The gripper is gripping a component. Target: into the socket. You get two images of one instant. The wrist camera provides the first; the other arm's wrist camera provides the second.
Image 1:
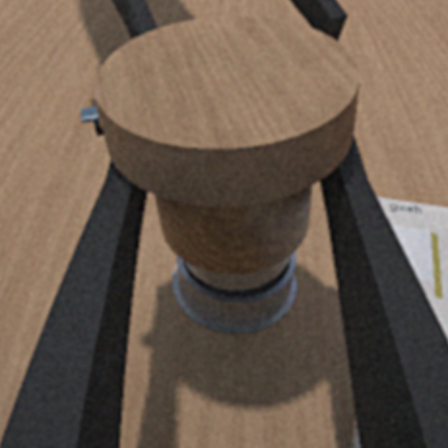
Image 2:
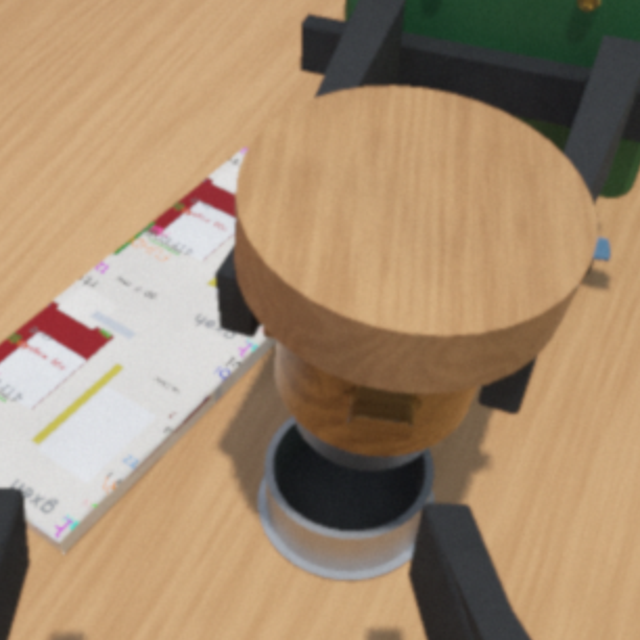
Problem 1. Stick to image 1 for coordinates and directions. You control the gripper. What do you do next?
Swing the component's upper end 5 degrees right, pivoting on its bottom. Shift the component 7 mm away from the camera. Then push it straight in.

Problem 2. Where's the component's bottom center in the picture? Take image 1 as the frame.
(237, 248)

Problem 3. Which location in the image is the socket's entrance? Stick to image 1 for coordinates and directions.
(236, 253)

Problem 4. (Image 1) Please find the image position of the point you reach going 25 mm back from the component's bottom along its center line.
(233, 184)

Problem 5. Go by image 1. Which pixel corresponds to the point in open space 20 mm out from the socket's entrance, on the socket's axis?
(239, 210)

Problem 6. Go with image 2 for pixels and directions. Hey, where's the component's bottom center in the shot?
(364, 411)

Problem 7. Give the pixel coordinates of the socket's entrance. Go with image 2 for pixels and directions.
(349, 465)

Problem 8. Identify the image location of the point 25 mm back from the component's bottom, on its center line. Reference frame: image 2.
(382, 336)

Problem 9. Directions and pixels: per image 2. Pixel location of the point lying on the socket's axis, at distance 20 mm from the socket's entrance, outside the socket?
(353, 409)

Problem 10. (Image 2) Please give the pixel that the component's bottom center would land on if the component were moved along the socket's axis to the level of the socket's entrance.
(361, 442)

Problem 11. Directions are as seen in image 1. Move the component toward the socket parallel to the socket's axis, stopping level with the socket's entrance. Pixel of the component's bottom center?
(235, 271)

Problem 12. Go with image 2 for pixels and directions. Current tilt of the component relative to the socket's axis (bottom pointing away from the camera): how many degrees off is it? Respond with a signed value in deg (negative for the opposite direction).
+2

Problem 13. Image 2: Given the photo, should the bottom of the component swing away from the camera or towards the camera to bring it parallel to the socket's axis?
towards
